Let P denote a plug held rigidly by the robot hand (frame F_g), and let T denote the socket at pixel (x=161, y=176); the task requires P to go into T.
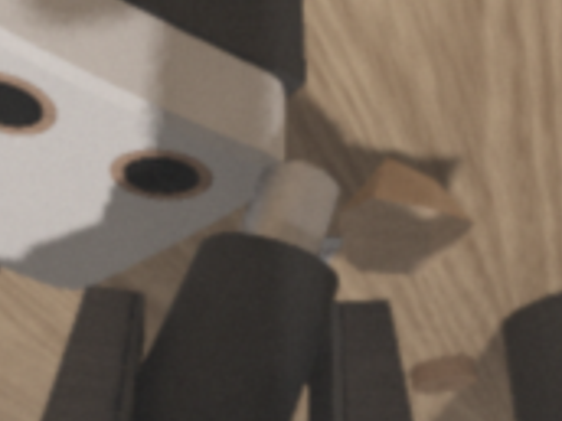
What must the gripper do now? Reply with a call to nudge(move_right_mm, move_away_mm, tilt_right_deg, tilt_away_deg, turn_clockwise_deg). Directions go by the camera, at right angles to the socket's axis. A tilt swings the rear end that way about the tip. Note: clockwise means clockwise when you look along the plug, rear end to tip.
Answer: nudge(-17.8, 5.2, 17, -1, 0)
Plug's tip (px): [302, 175]
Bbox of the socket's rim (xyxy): [122, 155, 200, 194]
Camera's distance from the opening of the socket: 11.3 cm
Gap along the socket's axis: 2 mm
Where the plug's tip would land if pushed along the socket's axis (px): [302, 159]
